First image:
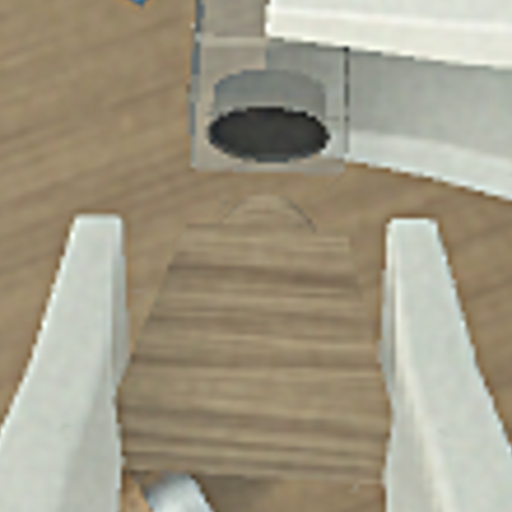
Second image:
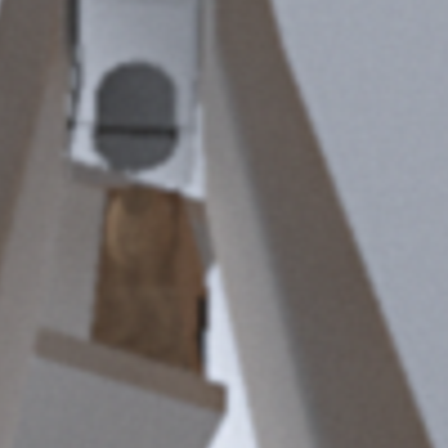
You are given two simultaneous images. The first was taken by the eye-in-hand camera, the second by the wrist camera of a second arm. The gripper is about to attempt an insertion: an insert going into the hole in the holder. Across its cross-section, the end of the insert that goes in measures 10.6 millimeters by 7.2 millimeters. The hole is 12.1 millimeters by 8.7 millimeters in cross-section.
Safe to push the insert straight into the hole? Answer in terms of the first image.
No. Tilt the insert's back end 3 deg to the near side, pivoting on its tip. Then push it straight in.
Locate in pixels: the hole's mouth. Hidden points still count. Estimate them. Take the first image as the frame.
(267, 135)
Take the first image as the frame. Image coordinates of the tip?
(268, 204)
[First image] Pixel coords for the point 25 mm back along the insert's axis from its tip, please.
(253, 427)
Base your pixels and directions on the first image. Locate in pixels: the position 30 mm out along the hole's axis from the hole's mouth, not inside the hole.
(255, 385)
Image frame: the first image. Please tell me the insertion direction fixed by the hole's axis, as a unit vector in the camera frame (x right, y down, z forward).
[0.05, -0.81, 0.58]
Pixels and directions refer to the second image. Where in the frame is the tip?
(137, 198)
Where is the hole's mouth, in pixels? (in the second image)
(135, 134)
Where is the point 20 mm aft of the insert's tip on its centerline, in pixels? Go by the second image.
(144, 328)
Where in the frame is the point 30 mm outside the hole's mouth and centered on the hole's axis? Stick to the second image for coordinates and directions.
(133, 336)
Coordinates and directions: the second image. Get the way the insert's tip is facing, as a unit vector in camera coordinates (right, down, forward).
[-0.04, -0.85, -0.53]
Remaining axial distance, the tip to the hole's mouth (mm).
9 mm
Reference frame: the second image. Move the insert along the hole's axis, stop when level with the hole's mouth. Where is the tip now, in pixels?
(138, 137)
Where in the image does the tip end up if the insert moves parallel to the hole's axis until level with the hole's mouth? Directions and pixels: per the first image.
(272, 137)
